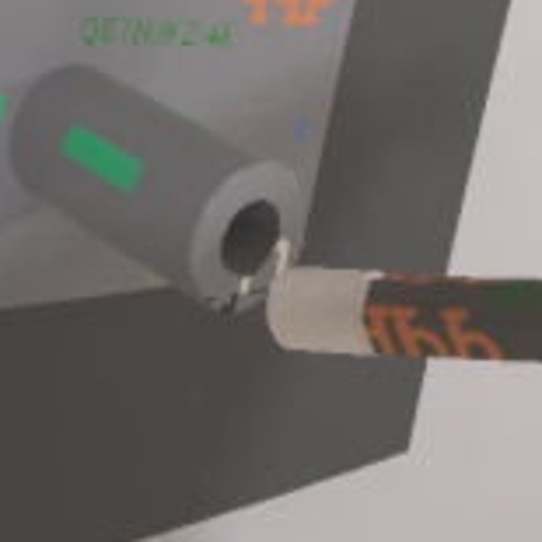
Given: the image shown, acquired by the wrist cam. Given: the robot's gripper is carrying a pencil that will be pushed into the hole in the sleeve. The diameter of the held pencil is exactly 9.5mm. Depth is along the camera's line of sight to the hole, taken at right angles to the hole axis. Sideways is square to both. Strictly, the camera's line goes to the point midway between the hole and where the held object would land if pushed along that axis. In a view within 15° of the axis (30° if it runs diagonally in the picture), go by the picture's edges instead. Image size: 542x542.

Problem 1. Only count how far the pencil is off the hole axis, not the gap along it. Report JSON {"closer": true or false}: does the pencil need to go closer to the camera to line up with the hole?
{"closer": false}
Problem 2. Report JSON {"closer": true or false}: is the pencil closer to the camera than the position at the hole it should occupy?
{"closer": true}
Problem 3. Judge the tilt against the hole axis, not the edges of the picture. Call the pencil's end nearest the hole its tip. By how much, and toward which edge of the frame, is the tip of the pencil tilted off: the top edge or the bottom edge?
21° toward the bottom edge
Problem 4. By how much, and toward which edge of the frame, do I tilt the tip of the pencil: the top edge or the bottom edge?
21° toward the top edge
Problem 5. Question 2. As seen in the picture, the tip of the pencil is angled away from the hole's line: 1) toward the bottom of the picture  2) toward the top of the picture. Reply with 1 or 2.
1
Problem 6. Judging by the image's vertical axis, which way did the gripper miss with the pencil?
Down
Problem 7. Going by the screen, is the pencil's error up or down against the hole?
The error is down on the screen.
